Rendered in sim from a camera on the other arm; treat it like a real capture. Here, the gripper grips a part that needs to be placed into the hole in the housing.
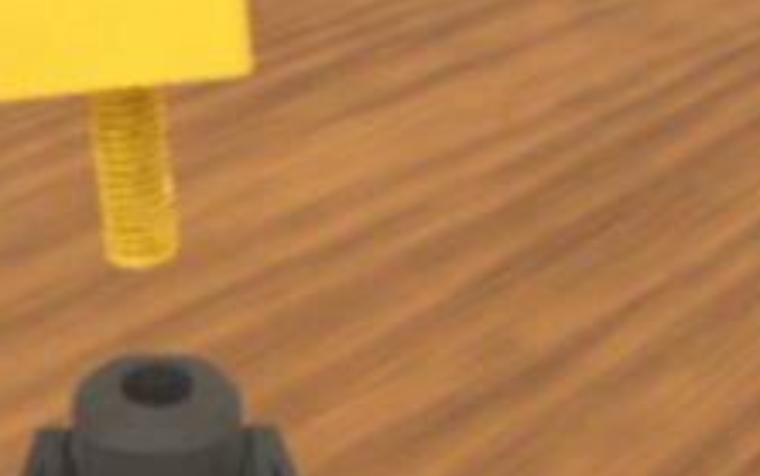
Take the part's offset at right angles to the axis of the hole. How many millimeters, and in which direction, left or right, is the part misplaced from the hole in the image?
1.3 mm, left
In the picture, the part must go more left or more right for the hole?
More right
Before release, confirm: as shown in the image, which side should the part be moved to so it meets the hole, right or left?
Right
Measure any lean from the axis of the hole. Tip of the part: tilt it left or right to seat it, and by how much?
Left by 5°
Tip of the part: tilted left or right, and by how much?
Right by 5°
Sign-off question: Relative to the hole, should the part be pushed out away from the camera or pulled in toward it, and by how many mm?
In toward the camera, 1.8 mm
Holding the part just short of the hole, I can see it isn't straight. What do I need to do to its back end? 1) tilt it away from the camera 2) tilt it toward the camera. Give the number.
2
